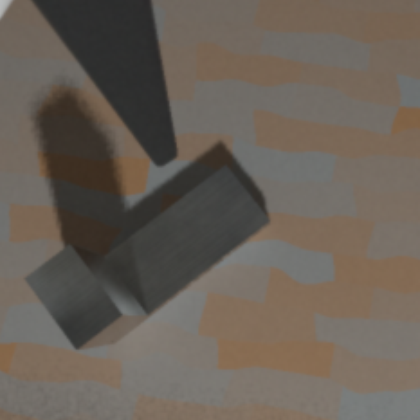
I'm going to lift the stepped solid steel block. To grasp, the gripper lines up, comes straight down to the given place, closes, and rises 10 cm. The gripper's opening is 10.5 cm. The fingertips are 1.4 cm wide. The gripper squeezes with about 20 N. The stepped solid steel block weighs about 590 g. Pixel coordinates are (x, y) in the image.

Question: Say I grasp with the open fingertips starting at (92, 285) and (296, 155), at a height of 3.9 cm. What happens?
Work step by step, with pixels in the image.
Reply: Way in: a finger hits the stepped solid steel block at (67, 272).
Answer: A finger hits the stepped solid steel block on the way in.
